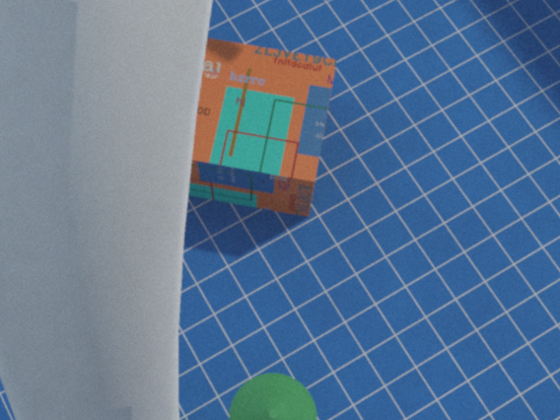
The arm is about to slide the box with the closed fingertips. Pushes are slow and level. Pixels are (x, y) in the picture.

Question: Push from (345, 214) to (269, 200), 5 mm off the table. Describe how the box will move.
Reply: It slides, and turns clockwise by about 30° (seen from above).
